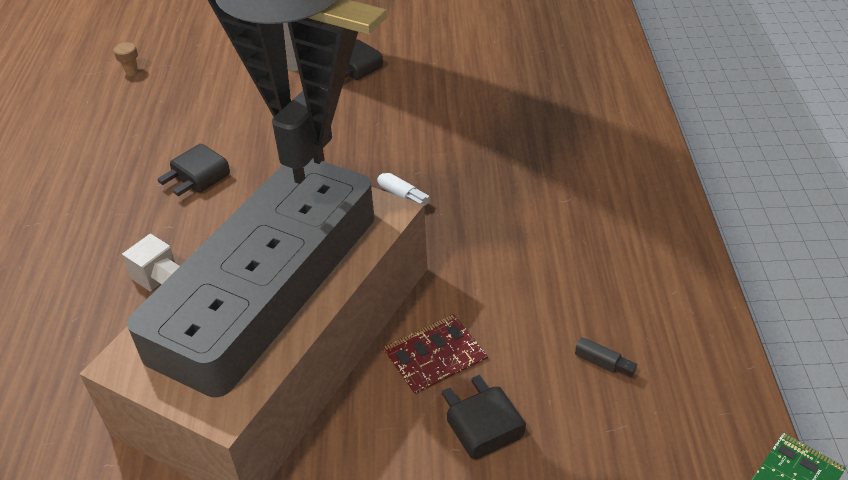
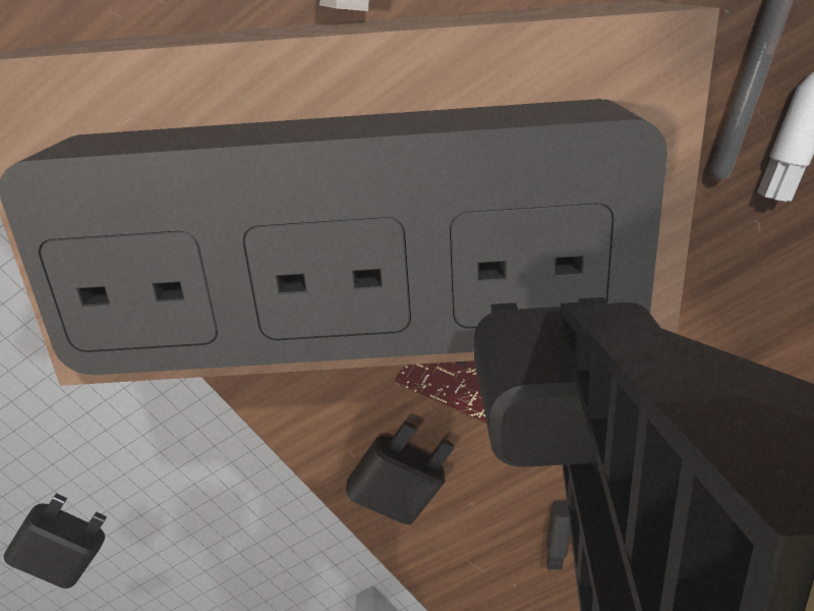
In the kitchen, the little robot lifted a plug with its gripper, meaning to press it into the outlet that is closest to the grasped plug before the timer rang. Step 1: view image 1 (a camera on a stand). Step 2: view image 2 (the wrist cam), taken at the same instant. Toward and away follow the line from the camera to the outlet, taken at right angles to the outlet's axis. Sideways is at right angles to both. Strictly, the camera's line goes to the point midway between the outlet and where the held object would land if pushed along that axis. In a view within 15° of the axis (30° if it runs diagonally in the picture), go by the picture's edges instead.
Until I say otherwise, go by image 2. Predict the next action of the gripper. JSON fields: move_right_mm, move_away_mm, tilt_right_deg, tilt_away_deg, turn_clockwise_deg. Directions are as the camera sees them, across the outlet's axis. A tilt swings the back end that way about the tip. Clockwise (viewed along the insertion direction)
{"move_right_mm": 0.2, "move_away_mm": 0.0, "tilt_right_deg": 0, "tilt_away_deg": 0, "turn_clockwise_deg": 0}
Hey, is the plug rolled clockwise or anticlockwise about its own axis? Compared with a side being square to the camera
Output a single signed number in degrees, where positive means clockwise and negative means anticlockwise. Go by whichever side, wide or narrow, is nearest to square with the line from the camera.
+22.2
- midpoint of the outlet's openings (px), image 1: (314,199)
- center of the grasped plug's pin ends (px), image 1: (309,171)
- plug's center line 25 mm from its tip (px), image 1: (304,140)
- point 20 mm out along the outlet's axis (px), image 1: (310,175)
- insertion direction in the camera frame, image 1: [0.04, 0.71, 0.70]
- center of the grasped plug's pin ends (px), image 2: (546,306)
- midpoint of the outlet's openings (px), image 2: (530,268)
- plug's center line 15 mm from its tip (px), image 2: (559,335)
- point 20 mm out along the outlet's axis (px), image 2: (544,299)
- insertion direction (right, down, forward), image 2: [-0.01, -0.44, 0.90]
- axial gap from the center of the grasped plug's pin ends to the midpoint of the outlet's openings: 24 mm
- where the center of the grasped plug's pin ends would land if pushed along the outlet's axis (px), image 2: (529,269)
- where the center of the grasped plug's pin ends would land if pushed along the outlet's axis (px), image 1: (314,199)
